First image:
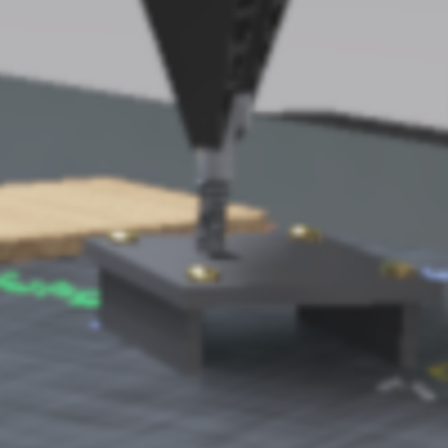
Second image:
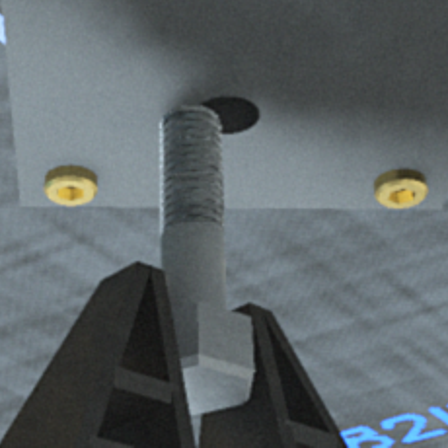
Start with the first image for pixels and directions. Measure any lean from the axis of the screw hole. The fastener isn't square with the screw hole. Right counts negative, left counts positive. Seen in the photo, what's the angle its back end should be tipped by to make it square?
2°
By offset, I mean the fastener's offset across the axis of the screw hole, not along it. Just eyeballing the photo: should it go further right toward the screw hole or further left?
It should go further right.
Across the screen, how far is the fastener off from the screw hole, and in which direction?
2 mm to the left
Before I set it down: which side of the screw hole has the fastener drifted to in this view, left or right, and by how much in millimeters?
Left, 2 millimeters
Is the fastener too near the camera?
No
